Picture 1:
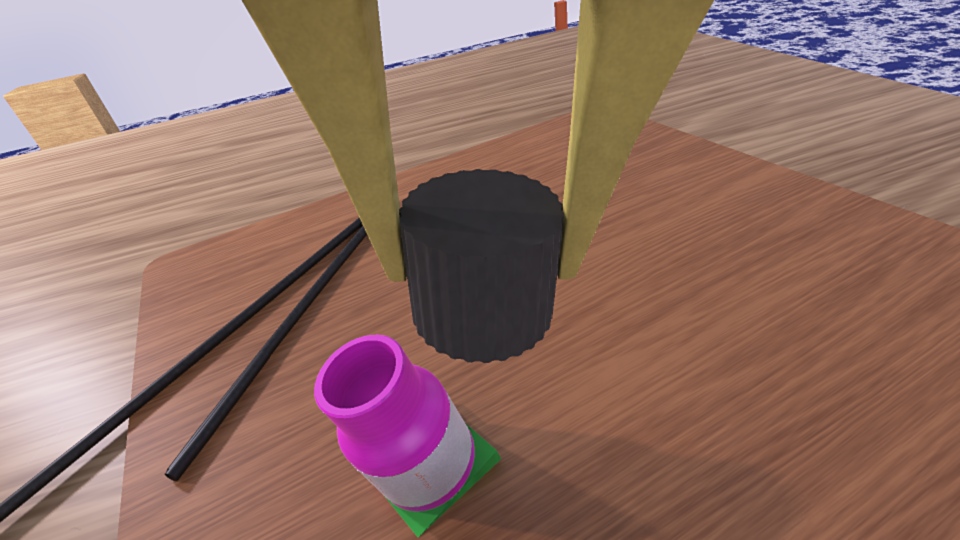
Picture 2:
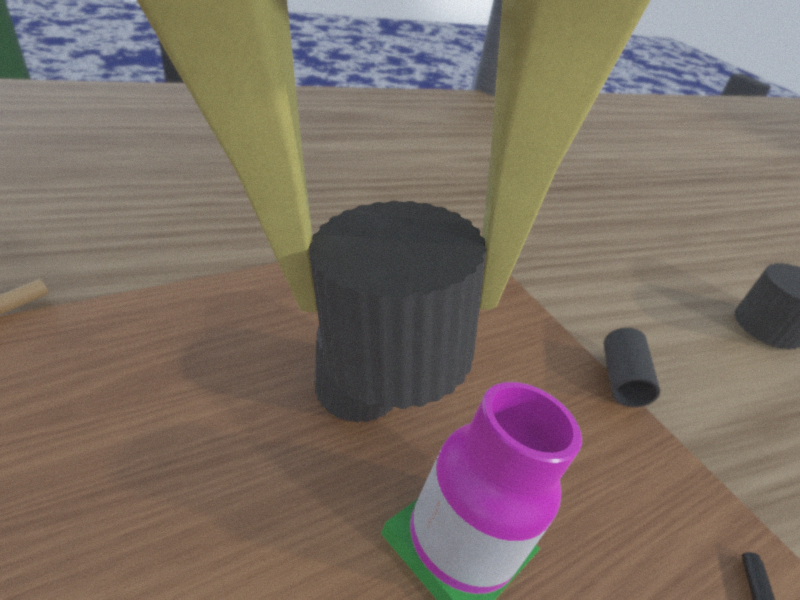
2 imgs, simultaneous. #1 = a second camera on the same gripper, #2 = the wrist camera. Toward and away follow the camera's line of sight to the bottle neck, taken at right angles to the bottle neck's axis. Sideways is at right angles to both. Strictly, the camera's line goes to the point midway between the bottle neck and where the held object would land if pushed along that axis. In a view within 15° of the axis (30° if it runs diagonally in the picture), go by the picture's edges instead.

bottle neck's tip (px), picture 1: x=358, y=372
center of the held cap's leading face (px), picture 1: x=482, y=309
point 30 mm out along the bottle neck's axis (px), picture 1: x=298, y=296
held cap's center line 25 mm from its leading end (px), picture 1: x=481, y=217
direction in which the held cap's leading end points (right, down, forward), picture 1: [0.00, 0.78, 0.63]
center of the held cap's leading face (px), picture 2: x=398, y=350
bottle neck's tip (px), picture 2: x=532, y=417
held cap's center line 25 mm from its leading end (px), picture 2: x=397, y=253
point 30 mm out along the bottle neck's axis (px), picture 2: x=588, y=320
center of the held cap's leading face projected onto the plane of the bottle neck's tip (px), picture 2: x=383, y=394
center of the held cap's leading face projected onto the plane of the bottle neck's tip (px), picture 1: x=496, y=343
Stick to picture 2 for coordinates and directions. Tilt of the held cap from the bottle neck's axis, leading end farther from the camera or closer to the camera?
farther
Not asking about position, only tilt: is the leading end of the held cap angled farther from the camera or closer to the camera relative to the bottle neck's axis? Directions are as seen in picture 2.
farther
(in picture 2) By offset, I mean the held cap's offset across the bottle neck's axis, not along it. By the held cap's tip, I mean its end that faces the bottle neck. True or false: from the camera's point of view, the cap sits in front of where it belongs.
True
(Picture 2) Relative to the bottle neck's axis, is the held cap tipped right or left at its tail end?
left
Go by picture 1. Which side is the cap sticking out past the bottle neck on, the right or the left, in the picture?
right
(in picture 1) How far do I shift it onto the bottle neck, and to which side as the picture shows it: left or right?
33.2 mm to the left
